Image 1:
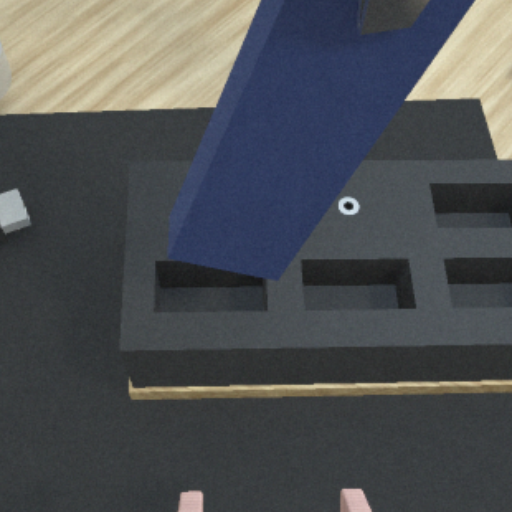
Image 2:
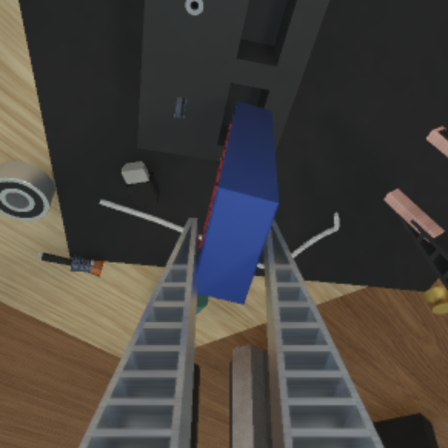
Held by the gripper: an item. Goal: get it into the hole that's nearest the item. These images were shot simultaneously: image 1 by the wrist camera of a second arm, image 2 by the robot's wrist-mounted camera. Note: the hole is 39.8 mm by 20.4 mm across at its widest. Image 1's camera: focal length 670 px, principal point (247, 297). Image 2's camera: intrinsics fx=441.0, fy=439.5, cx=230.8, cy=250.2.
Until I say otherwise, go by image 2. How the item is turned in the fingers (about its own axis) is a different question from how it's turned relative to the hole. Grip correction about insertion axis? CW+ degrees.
-14°
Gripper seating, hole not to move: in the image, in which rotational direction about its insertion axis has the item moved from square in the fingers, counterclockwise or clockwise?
Clockwise
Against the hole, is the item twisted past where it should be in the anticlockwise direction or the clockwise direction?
clockwise
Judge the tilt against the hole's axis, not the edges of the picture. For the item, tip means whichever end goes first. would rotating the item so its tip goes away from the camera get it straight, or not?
no
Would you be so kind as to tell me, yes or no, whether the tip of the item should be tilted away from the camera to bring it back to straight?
No
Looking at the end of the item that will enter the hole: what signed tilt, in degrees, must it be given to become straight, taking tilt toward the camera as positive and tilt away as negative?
20°
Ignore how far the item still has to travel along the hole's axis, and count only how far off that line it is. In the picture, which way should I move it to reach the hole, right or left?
left
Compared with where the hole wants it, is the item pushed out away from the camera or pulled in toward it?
Pulled in
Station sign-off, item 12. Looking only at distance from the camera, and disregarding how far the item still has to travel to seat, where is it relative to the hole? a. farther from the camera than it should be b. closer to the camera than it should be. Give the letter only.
b
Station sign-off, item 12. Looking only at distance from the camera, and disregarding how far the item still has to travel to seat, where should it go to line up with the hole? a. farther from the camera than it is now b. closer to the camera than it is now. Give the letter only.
a
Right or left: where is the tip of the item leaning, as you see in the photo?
right
